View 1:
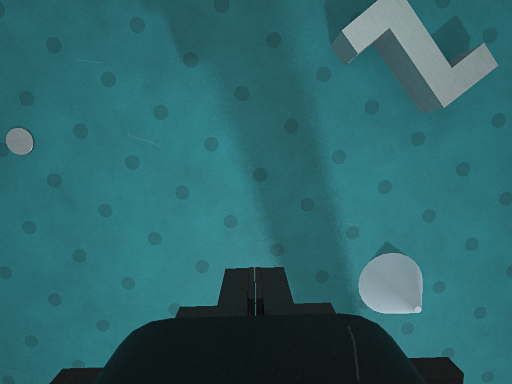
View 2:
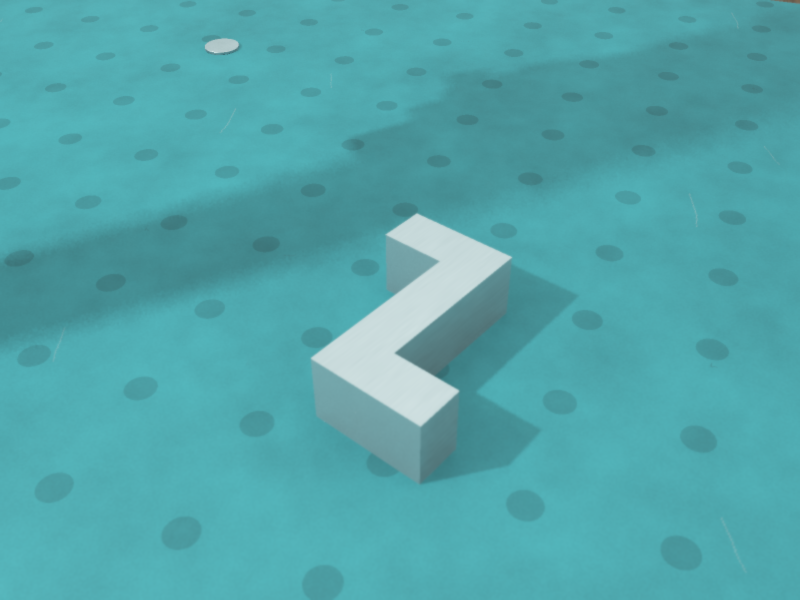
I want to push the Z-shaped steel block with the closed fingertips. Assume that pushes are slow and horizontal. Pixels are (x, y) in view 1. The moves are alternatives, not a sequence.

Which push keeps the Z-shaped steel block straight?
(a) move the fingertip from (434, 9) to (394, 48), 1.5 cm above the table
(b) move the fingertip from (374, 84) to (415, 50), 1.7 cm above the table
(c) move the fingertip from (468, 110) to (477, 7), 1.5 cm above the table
(b)
